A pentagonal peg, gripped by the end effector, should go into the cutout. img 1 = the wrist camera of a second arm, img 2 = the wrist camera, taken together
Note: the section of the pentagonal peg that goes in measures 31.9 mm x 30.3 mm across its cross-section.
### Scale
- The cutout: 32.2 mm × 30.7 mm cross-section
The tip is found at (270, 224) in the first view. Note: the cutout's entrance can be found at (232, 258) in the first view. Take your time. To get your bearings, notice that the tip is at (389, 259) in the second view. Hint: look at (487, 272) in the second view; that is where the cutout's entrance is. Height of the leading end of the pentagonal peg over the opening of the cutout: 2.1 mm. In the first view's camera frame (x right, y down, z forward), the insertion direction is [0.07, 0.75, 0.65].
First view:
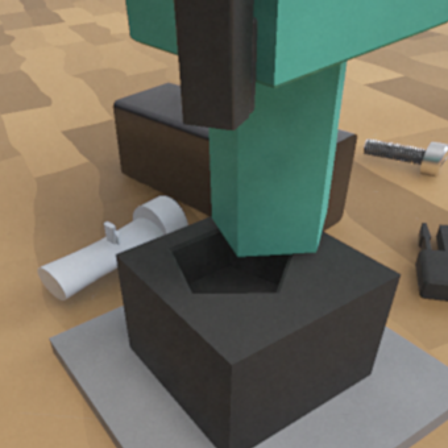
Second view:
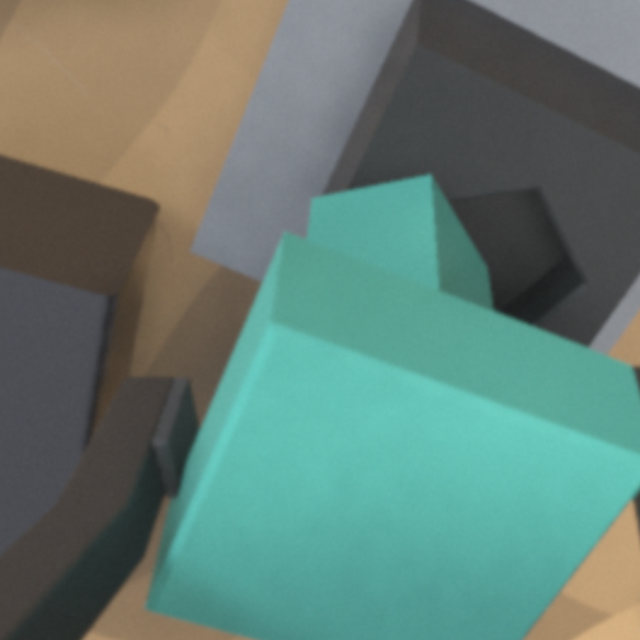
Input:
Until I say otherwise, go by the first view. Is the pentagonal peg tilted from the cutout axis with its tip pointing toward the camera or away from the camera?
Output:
away
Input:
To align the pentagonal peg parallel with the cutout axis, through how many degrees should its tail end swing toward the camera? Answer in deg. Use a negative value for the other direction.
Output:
-3
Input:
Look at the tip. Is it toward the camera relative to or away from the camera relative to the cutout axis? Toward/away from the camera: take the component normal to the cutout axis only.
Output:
away
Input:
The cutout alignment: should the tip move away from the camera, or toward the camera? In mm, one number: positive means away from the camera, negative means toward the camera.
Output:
-14
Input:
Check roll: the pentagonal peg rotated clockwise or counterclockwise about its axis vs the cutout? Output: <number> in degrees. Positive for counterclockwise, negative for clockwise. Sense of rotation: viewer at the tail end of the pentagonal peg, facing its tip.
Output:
1
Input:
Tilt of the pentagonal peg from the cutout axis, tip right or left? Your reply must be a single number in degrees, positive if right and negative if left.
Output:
2
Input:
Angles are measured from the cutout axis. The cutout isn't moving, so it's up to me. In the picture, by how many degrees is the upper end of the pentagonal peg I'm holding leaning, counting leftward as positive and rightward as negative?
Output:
2°
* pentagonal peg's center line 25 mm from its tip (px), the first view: (275, 137)
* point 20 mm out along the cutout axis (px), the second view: (489, 335)
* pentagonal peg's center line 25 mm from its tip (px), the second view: (389, 340)
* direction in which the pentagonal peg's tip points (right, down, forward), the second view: [-0.02, -0.62, 0.78]
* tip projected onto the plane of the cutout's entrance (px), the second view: (389, 253)
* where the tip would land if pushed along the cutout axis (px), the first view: (270, 231)
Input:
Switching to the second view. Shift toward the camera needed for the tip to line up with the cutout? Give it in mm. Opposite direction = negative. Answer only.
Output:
-3
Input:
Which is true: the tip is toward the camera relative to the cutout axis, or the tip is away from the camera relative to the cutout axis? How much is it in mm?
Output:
3 mm toward
